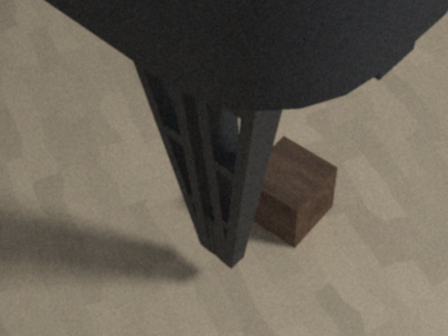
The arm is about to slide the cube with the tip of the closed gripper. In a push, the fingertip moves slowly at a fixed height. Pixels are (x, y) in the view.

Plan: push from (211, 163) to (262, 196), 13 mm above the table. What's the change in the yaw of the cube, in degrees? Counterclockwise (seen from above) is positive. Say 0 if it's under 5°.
33
